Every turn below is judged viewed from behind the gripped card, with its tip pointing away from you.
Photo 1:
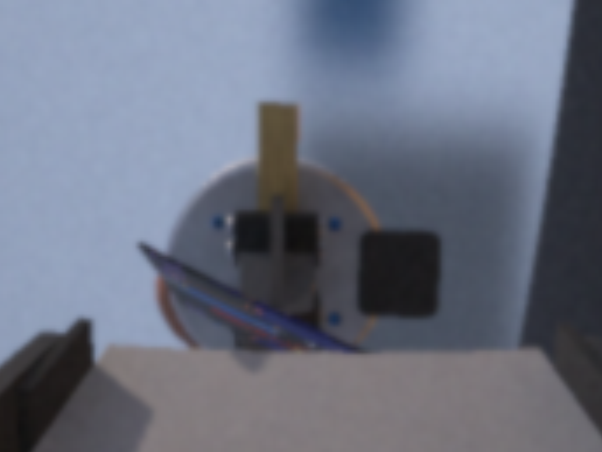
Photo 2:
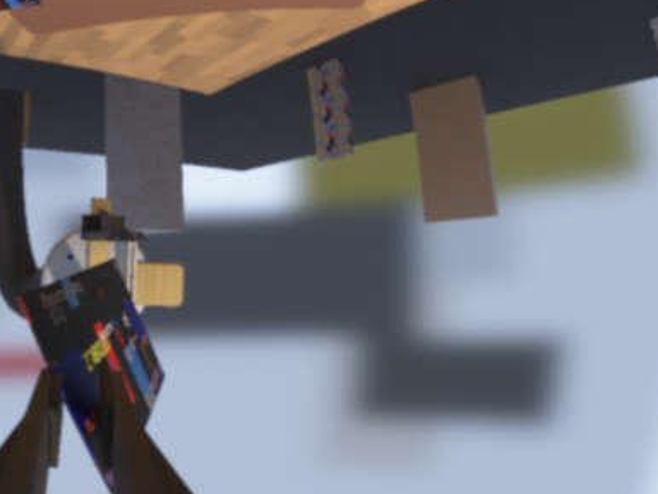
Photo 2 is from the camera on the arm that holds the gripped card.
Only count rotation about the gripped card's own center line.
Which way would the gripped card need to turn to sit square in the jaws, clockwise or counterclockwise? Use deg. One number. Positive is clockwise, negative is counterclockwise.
26
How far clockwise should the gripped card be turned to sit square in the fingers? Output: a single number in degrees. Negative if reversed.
26
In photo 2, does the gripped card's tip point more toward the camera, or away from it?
Away
